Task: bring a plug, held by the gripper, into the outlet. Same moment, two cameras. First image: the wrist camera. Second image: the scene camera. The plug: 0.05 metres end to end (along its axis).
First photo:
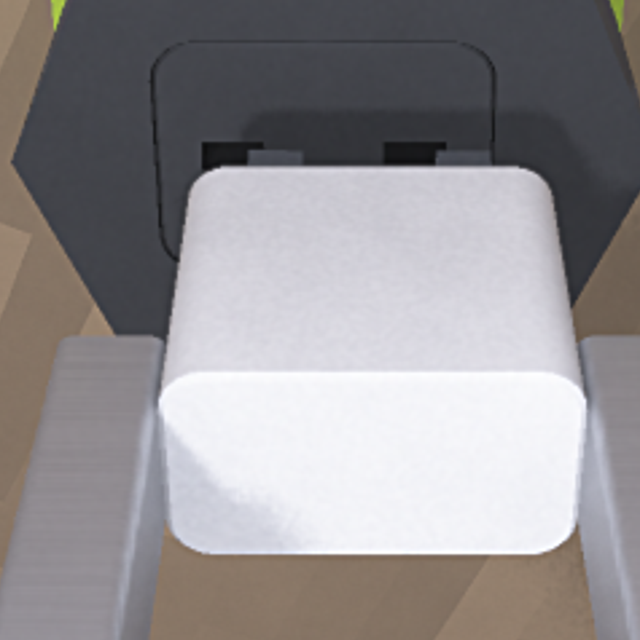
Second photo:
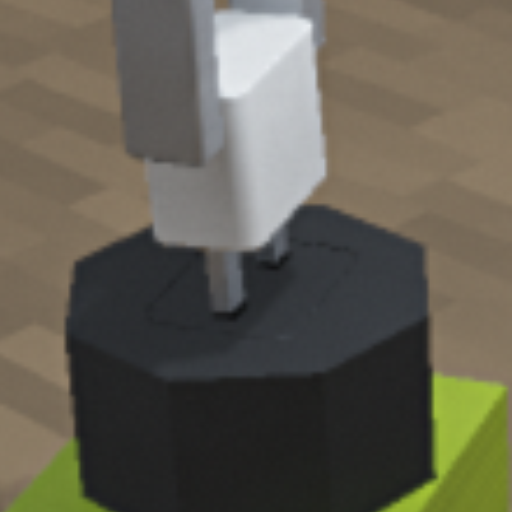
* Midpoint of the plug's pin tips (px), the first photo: (369, 162)
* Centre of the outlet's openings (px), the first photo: (324, 160)
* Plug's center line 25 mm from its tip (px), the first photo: (370, 297)
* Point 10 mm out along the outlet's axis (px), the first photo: (322, 206)
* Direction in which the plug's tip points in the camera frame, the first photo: [0.00, -0.50, 0.87]
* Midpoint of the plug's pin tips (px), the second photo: (250, 281)
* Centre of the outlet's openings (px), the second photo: (252, 285)
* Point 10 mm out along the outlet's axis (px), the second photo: (249, 241)
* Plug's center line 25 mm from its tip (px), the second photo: (237, 169)
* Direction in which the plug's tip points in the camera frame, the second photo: [0.05, 0.88, 0.47]
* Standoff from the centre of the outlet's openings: 4.1 mm
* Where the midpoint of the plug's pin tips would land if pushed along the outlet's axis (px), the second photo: (252, 299)
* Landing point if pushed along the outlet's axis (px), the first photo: (369, 143)
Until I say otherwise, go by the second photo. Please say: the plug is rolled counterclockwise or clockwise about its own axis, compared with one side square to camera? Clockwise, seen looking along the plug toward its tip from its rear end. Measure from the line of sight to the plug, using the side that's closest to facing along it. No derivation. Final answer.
Clockwise
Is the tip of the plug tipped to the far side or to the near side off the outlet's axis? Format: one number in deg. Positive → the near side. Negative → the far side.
+1.1
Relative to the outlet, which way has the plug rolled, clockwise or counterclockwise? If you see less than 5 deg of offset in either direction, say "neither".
neither
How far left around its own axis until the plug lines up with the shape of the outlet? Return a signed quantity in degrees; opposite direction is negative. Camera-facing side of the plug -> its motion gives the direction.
0.0
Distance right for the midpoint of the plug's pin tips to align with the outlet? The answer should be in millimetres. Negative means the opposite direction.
+0.2
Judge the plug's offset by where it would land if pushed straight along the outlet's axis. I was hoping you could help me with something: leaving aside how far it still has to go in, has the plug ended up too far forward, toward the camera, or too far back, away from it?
forward
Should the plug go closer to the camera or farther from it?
Farther
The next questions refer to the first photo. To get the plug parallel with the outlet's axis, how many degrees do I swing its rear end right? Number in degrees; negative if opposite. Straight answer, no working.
+0.1
